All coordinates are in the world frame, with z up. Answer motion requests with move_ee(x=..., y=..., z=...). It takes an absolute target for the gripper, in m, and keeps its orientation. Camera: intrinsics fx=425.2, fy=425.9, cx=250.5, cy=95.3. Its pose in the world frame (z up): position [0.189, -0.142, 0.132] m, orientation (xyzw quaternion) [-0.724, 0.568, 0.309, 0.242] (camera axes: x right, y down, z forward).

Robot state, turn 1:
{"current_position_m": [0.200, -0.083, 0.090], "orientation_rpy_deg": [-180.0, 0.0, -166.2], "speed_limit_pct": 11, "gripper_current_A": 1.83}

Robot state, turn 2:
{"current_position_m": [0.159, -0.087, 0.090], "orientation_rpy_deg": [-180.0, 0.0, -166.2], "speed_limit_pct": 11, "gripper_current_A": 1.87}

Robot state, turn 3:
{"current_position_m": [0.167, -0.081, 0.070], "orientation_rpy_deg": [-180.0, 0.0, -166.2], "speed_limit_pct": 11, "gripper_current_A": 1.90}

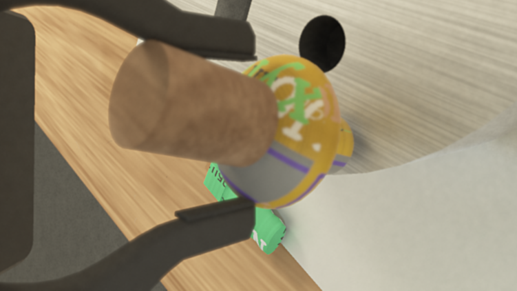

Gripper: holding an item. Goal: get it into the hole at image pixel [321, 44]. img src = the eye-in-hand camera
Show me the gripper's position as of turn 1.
[0.200, -0.083, 0.090]
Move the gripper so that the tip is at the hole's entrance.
move_ee(x=0.191, y=-0.070, z=0.066)
